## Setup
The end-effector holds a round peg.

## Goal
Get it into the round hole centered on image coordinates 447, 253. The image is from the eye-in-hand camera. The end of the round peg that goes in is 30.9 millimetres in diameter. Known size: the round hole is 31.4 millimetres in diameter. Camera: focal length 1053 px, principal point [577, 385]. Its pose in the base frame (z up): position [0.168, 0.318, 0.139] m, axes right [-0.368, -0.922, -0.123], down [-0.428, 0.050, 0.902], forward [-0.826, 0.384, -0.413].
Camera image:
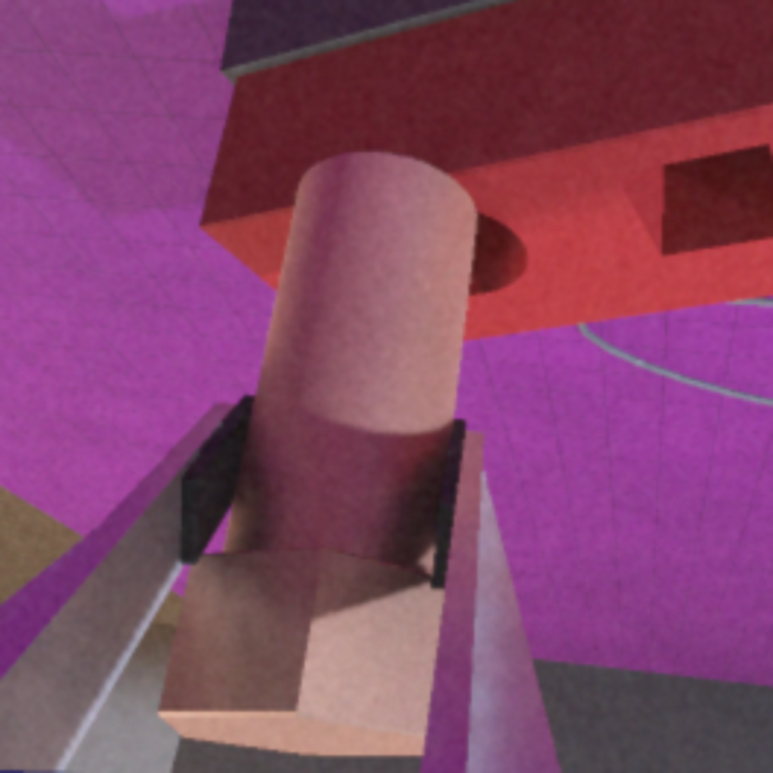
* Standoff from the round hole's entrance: 1.2 mm

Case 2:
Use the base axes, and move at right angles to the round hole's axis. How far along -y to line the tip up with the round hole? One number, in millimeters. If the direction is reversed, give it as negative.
0.7
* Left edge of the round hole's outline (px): [364, 239]
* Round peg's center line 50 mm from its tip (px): [347, 464]
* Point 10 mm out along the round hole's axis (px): [441, 298]
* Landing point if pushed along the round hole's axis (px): [390, 194]

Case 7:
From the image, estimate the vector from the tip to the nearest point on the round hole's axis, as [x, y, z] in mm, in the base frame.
[-19.7, -0.7, -0.1]

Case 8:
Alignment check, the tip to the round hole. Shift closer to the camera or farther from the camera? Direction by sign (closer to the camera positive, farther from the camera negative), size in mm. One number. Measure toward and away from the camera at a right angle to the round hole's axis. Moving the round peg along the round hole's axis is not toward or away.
-16.0

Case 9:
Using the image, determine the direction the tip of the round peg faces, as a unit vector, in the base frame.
[0.00, 0.07, -1.00]
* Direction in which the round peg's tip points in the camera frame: [0.05, -0.90, 0.44]
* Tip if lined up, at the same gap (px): [446, 258]
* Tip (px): [389, 199]

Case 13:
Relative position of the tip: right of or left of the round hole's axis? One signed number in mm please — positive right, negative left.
-11.6

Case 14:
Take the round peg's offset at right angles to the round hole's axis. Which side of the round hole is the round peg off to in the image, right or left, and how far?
Left, 11.6 mm
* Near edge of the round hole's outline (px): [456, 206]
